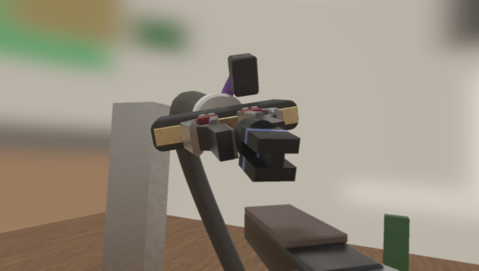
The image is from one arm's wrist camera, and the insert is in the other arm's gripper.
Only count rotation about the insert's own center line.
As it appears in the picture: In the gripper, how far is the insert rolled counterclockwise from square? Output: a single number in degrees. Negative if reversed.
-12
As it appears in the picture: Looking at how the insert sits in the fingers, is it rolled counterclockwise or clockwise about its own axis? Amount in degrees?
12° clockwise
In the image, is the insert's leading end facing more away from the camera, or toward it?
Toward
